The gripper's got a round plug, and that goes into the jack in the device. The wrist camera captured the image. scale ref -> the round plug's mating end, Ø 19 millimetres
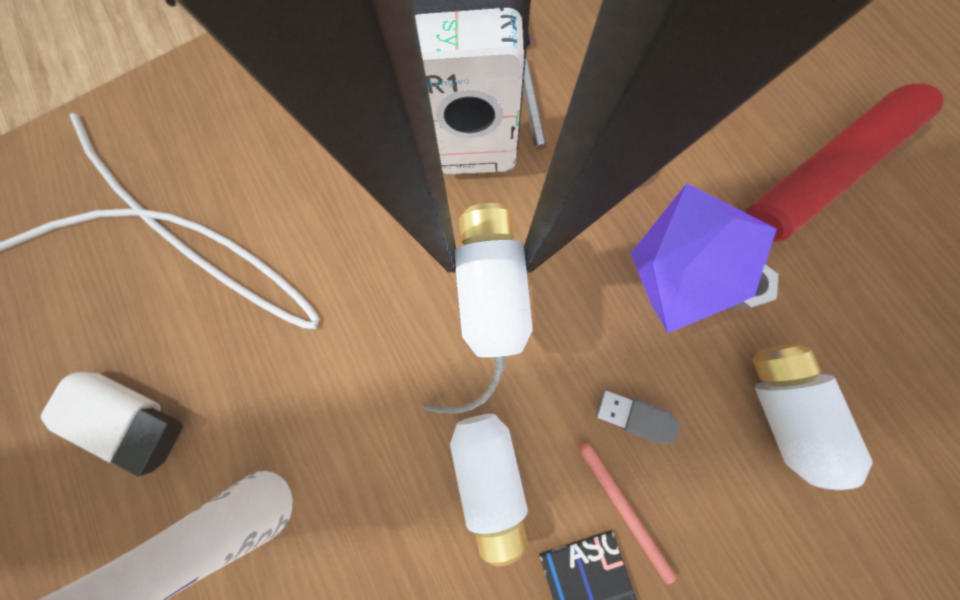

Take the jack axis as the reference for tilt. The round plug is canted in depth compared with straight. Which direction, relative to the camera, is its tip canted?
Toward the camera
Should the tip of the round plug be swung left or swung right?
It should be swung right.
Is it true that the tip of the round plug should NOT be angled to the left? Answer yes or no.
yes
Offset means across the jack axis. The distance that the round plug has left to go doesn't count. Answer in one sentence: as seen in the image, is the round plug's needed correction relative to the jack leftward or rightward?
Its needed correction is leftward.
